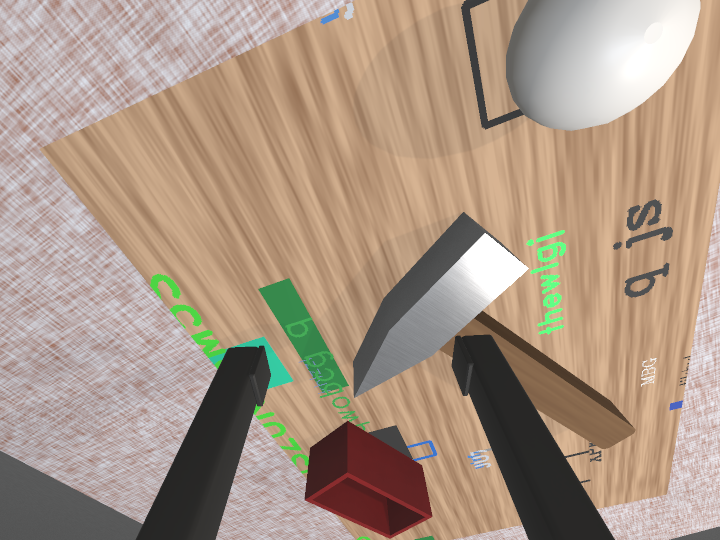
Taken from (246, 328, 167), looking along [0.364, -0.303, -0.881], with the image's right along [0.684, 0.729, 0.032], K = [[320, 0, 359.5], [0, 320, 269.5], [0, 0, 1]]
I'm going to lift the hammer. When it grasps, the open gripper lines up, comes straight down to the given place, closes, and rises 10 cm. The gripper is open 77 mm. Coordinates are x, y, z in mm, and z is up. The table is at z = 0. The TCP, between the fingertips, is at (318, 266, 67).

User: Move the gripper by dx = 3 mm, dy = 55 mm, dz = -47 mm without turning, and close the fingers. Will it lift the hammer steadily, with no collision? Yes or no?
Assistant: No

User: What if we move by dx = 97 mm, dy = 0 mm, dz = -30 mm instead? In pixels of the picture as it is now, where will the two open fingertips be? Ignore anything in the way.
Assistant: (404, 408) and (530, 402)

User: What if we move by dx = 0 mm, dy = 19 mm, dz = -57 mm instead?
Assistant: (313, 267) and (452, 260)

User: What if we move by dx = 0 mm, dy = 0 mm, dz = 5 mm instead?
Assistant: (265, 368) and (456, 359)

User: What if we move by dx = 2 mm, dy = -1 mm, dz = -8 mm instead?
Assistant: (274, 351) and (449, 342)
